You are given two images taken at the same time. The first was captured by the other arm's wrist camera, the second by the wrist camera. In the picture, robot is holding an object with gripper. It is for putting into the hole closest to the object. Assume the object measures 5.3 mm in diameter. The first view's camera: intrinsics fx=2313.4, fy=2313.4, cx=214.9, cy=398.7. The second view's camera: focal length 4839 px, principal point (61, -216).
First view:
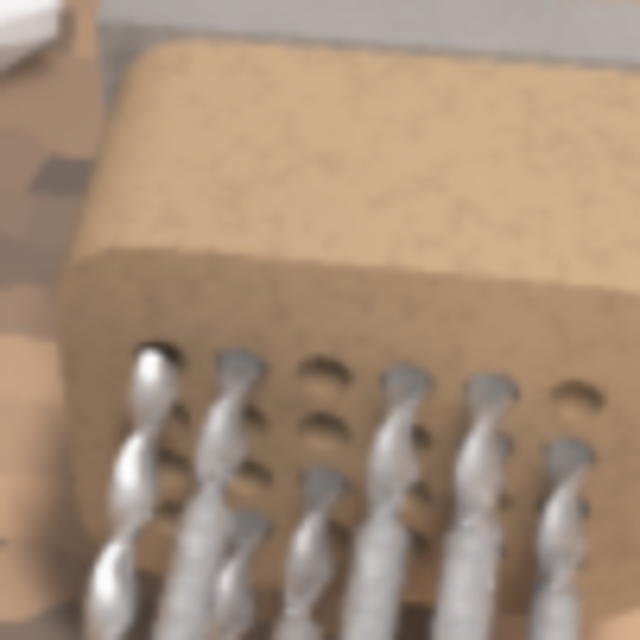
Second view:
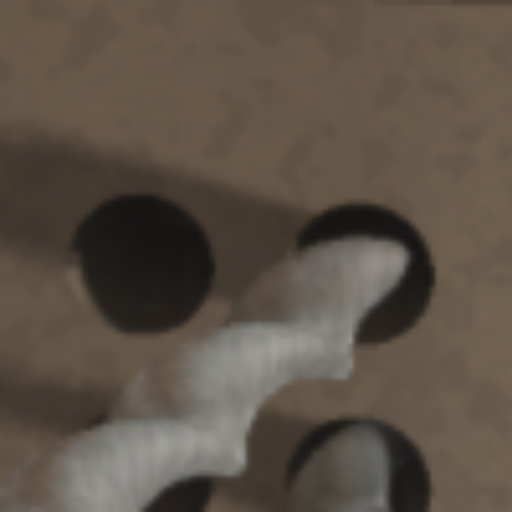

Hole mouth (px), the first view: (159, 360)
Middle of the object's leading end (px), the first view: (160, 364)
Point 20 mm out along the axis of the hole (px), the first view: (124, 495)
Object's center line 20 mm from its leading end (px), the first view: (128, 521)
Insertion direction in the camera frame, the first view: [0.17, -0.73, 0.66]
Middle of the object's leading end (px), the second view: (356, 281)
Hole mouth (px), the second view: (360, 274)
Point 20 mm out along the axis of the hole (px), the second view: (307, 417)
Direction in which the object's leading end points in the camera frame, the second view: [0.36, -0.16, 0.92]
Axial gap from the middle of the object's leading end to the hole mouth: 1 mm
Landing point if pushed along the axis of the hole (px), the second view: (357, 277)
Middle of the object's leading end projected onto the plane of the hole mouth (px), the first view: (161, 360)
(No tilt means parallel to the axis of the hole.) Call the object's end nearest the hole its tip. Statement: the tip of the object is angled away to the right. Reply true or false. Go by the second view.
true
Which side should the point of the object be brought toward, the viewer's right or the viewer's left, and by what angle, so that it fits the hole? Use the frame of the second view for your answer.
The viewer's left, 11.0°
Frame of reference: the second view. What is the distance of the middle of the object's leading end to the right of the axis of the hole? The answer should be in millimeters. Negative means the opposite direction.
0
